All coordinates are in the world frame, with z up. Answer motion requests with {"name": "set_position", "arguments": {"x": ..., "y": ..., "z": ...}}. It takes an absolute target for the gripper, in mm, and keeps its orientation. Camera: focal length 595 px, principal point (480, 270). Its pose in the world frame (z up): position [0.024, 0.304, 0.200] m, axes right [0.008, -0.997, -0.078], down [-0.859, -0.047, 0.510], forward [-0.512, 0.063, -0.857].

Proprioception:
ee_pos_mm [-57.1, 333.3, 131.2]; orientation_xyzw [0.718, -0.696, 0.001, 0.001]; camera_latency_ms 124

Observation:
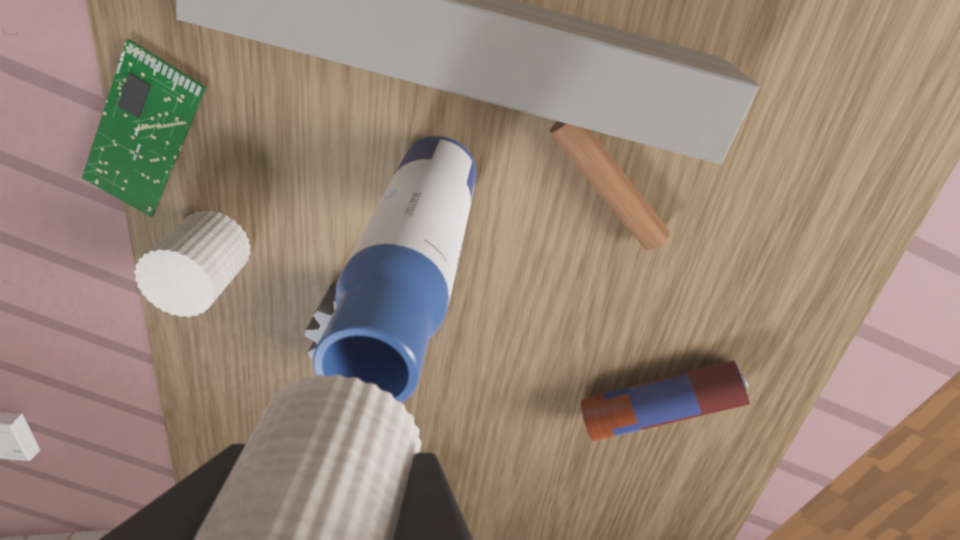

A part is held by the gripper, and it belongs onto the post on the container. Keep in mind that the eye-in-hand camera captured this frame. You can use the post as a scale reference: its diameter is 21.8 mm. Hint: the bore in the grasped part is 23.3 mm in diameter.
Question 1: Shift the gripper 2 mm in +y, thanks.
{"name": "set_position", "arguments": {"x": -57.1, "y": 335.3, "z": 131.2}}

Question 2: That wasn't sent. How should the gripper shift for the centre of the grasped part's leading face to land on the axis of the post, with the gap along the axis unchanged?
{"name": "set_position", "arguments": {"x": -57.2, "y": 333.6, "z": 131.2}}
